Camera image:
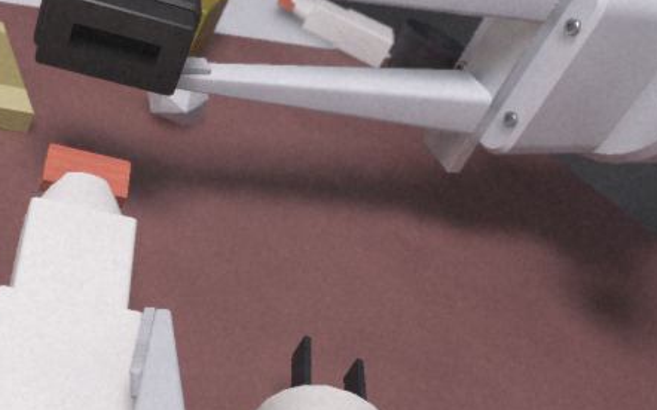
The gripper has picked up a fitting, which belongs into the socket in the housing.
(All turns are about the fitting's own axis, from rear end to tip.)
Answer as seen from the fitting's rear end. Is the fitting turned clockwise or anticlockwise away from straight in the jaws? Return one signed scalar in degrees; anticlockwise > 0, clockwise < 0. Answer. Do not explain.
-20

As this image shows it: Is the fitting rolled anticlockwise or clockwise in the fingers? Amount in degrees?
20 deg clockwise

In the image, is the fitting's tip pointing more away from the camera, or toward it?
Away

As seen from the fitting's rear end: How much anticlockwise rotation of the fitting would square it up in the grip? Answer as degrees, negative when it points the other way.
20

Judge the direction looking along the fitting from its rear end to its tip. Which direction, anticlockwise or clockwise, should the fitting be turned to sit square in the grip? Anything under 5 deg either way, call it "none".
Anticlockwise
